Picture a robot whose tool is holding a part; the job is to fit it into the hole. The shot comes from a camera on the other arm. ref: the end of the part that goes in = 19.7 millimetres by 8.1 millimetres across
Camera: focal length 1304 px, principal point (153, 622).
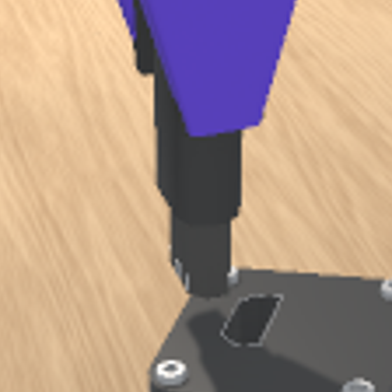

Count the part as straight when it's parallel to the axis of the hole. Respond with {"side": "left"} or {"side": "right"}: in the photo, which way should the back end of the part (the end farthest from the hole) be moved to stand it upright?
{"side": "left"}
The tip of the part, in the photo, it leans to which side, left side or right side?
left
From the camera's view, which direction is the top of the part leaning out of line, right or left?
Right
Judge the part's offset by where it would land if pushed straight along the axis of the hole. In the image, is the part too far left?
Yes
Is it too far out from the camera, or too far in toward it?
Too far out from the camera, 2 mm.
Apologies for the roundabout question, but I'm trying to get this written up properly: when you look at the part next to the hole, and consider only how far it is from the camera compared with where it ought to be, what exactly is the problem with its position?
It's too far from the camera
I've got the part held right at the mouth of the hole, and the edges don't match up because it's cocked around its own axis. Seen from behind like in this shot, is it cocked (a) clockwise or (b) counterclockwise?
b
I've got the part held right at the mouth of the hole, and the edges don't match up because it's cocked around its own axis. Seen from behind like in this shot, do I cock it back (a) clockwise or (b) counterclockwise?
a
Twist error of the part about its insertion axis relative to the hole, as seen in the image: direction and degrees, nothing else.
counterclockwise 32°
